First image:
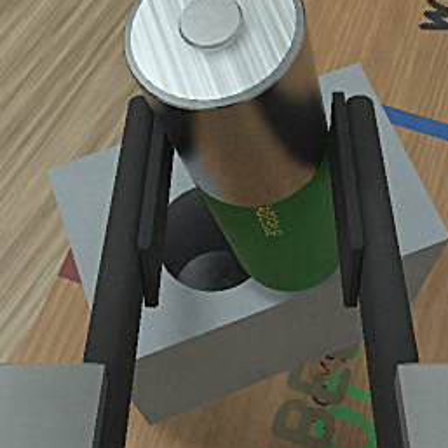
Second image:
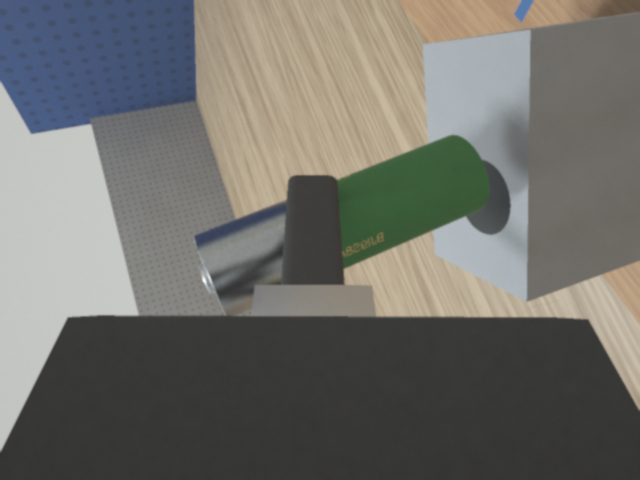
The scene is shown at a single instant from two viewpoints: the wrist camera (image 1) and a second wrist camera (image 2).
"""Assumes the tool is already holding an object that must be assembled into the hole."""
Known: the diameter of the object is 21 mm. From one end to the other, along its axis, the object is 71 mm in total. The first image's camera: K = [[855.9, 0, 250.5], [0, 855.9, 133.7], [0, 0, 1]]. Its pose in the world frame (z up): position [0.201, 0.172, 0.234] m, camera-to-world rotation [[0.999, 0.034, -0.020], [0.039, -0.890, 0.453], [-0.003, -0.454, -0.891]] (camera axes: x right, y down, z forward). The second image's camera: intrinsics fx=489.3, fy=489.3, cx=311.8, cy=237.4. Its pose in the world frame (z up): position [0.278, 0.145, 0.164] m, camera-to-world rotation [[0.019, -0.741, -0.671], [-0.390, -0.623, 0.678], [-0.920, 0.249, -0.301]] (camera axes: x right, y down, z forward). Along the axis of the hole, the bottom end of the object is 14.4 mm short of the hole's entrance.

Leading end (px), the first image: (291, 236)
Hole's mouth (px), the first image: (212, 236)
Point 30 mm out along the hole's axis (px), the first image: (205, 175)
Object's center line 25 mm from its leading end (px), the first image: (271, 183)
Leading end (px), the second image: (464, 173)
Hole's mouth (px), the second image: (482, 197)
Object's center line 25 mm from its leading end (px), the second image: (379, 207)
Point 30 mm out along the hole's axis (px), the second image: (394, 221)
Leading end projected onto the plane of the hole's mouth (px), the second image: (508, 161)
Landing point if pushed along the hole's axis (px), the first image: (288, 262)

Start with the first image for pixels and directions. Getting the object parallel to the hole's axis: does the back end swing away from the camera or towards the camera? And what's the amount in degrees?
0°

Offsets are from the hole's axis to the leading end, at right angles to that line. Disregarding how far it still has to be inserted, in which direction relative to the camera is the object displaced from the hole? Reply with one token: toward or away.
toward

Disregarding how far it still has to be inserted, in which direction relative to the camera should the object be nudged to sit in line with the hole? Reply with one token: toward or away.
away

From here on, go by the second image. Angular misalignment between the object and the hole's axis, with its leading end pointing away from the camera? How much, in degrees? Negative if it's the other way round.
-6

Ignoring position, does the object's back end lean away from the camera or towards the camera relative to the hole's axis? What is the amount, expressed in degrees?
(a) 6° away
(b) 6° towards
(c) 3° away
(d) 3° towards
a
